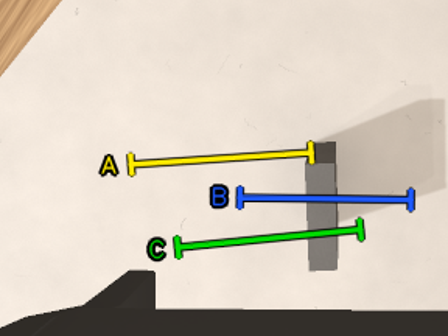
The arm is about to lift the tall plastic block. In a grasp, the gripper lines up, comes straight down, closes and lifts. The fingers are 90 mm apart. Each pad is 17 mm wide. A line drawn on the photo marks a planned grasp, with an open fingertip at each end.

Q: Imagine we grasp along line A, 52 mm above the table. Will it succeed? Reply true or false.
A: false
